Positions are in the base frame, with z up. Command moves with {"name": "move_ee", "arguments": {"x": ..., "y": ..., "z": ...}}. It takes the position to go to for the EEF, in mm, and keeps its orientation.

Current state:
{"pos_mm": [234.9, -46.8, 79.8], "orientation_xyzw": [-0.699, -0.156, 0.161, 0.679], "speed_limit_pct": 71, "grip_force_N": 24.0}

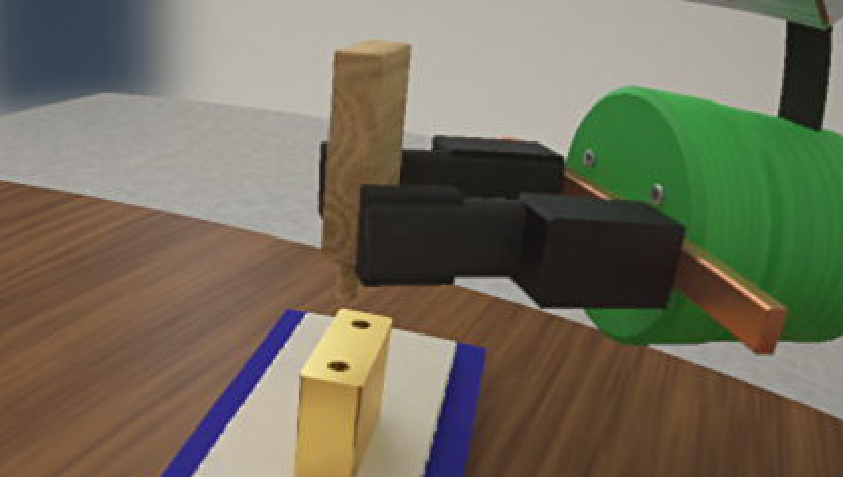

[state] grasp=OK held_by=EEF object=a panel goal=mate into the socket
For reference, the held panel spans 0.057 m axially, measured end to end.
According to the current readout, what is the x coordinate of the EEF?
234.9 mm
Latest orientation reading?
[-0.699, -0.156, 0.161, 0.679]
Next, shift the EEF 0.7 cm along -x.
{"name": "move_ee", "arguments": {"x": 227.9, "y": -46.8, "z": 79.8}}
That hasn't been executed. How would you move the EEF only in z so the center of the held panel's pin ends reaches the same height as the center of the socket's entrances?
{"name": "move_ee", "arguments": {"x": 234.9, "y": -46.8, "z": 61.7}}
